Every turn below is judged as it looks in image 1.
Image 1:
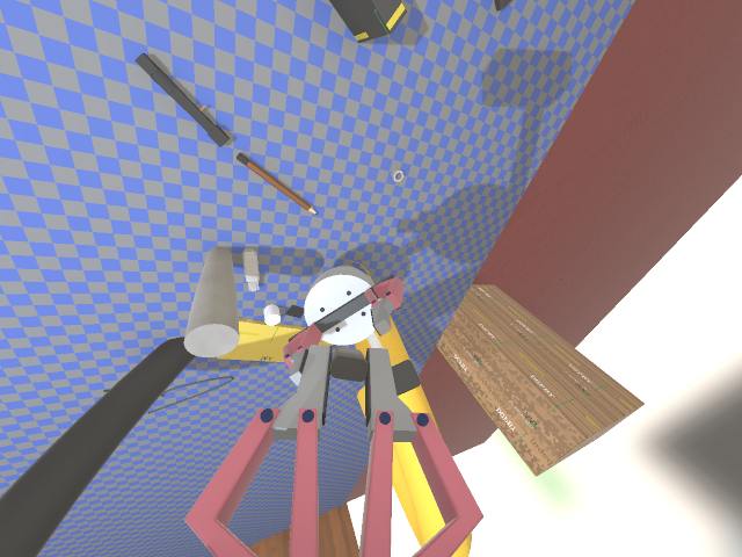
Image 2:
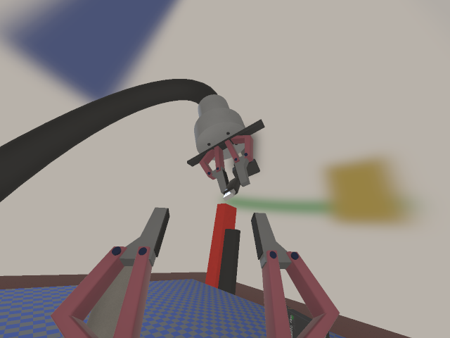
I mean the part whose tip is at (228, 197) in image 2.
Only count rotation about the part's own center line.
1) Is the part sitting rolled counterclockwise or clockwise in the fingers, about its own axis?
Clockwise
